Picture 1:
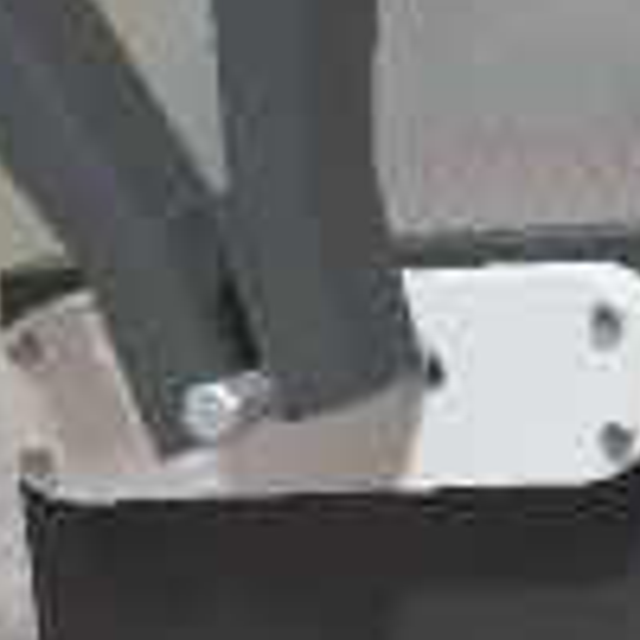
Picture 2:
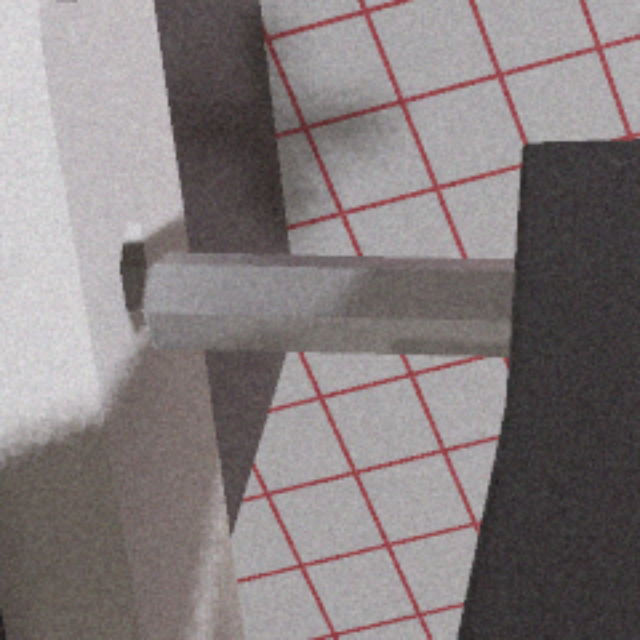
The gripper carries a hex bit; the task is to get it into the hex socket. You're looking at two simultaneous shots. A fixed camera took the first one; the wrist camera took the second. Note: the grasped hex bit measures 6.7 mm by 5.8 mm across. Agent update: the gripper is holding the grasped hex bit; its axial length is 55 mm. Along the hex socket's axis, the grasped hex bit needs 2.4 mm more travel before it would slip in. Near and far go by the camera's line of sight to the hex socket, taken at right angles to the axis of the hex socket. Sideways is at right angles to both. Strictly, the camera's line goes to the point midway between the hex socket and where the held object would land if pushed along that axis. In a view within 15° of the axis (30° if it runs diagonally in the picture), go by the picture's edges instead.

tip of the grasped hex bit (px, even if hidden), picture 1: (407, 346)
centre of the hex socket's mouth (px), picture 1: (420, 373)
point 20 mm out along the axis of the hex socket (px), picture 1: (356, 408)
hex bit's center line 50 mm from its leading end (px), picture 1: (227, 407)
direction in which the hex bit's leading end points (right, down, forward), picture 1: [0.26, -0.04, 0.97]
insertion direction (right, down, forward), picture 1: [0.25, -0.10, 0.96]
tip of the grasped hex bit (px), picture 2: (156, 299)
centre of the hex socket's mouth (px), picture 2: (133, 266)
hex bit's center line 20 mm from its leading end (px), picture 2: (450, 306)
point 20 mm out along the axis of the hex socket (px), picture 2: (423, 262)
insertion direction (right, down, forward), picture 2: [-1.00, 0.02, 0.03]
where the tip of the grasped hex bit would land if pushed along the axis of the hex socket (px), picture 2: (120, 300)
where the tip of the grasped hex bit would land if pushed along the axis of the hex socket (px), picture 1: (414, 342)

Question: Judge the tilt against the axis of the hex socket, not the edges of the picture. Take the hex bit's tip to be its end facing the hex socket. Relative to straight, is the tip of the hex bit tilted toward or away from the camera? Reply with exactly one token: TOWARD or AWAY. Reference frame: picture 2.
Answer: AWAY

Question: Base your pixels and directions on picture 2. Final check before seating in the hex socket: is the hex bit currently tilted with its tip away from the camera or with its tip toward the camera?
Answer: It is tilted with its tip 3° away from the camera.

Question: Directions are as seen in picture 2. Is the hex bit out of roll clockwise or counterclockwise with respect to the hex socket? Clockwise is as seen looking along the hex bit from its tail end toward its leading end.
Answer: counterclockwise

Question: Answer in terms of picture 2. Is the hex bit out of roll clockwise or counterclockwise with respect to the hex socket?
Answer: counterclockwise

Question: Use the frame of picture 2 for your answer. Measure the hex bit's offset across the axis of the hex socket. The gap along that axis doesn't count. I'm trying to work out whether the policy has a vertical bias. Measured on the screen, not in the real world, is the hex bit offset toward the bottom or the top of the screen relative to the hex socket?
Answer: Bottom

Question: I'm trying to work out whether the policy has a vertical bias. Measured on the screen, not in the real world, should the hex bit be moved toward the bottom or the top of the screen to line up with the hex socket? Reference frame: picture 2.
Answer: Top

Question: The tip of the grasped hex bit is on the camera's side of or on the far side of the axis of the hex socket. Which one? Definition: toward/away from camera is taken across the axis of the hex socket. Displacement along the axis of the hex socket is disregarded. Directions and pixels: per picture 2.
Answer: camera's side

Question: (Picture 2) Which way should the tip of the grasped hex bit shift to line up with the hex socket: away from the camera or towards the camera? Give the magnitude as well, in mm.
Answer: away, 3.1 mm

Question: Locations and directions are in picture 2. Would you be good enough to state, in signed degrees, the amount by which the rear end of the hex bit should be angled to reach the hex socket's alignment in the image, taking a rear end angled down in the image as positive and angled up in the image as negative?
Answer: -2°

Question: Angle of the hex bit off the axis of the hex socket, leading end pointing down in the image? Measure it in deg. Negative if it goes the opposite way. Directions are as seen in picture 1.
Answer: 3

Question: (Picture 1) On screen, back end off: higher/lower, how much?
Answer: Higher, 3°
